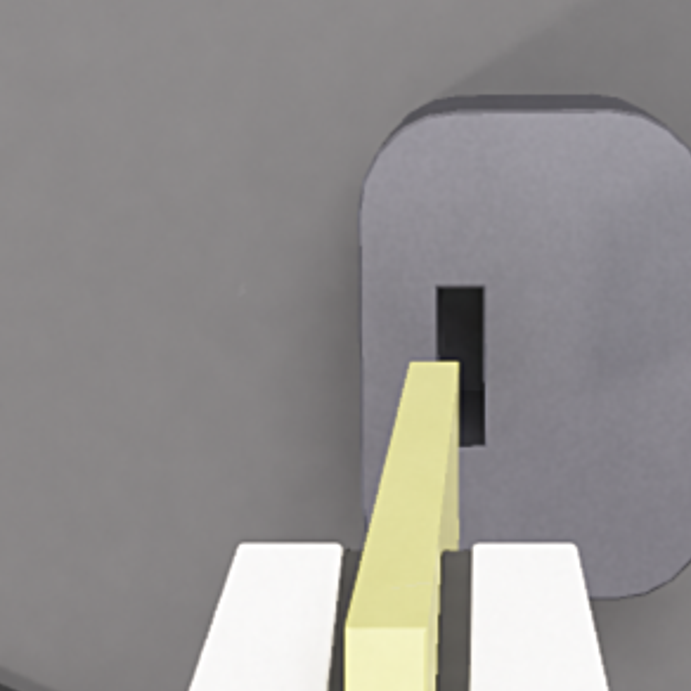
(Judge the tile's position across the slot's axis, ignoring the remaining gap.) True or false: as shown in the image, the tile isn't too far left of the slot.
False

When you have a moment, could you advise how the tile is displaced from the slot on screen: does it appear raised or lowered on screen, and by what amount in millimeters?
Lowered, 3.0 mm

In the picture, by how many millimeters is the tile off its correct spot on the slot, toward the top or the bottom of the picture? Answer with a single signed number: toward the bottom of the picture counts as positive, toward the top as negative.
+3.0 mm

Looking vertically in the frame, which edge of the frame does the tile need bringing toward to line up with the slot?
The top edge
